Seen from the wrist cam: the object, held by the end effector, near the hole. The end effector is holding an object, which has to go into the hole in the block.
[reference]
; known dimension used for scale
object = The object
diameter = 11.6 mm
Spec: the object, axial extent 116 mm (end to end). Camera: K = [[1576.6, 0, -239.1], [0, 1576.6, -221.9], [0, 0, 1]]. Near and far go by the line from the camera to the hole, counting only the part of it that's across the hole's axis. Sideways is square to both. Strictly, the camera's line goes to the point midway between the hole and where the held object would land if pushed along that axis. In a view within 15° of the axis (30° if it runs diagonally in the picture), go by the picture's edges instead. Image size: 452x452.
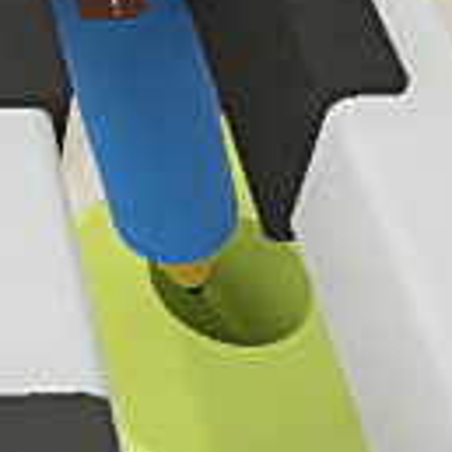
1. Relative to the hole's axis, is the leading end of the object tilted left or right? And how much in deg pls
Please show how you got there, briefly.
Leading end at [195, 291]
30 mm back along its center line: [149, 109]
If it were straight, that would be at [255, 79]
The difference has a component of 91.9 px left
At about 12.12 px/mm, that's 91.9 / 12.12 = 7.6 mm
Its tail end leans asin(7.6 / 30) = 15° that way, so its leading end points right
Answer: Right, 15 degrees

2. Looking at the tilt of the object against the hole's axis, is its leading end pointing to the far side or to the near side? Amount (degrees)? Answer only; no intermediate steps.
Far side, 12 degrees

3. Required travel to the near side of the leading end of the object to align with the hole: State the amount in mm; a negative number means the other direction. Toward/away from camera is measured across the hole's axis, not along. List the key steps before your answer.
Leading end at [195, 291], hole at [229, 275]
Gap along the axis ≈ 0.9 mm
Pushed straight in, it lands at [193, 296]
Its miss has a component of 32.0 px to the near side
Scale that way ≈ 8.04 px/mm
Offset = 32.0 / 8.04 = 4.0 mm
Answer: -4.0
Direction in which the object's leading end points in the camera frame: [0.30, 0.73, 0.62]
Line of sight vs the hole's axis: 39 degrees
